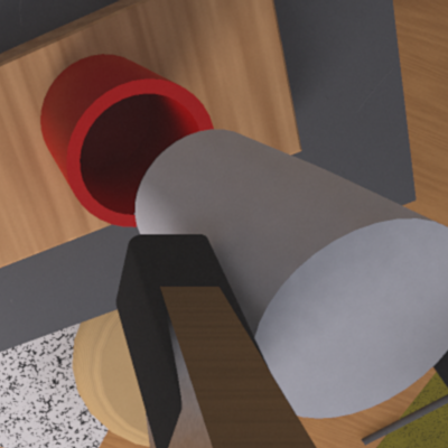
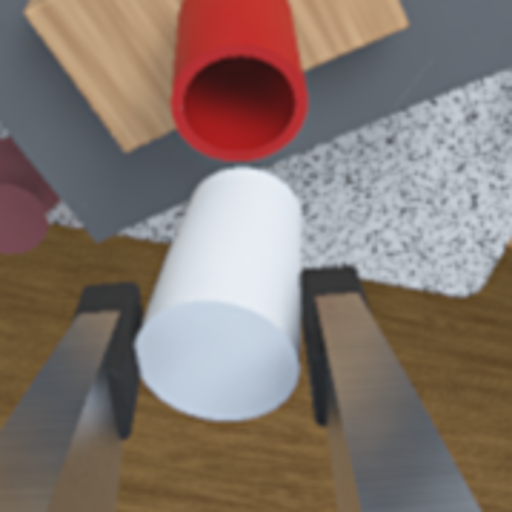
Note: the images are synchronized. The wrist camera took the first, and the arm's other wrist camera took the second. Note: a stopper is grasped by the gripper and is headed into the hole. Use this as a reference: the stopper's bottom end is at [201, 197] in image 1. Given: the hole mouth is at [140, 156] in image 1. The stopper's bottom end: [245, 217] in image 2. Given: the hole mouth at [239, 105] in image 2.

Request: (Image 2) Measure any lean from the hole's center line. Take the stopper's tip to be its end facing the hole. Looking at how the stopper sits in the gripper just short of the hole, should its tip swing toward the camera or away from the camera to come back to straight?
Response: Its tip should swing 4° toward the camera.

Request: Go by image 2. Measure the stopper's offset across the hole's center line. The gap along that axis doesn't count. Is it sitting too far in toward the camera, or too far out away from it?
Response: Too far out away from it

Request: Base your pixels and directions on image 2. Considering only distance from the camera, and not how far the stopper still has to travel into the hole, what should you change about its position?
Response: Move it closer to the camera

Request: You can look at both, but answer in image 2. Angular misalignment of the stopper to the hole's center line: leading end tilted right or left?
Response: right

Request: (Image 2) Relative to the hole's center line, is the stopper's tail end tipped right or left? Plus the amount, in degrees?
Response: left, 8°
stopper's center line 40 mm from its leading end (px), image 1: [346, 313]
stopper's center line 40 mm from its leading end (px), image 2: [218, 351]
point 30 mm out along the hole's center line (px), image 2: [242, 177]
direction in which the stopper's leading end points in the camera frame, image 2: [0.11, -0.67, 0.73]
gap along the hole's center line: 40.4 mm
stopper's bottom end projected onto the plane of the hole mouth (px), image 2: [240, 114]
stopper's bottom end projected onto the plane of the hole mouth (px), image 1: [141, 144]

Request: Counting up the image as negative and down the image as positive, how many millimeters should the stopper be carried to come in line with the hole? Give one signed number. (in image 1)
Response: +2.8 mm

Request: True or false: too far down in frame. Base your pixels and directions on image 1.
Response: False
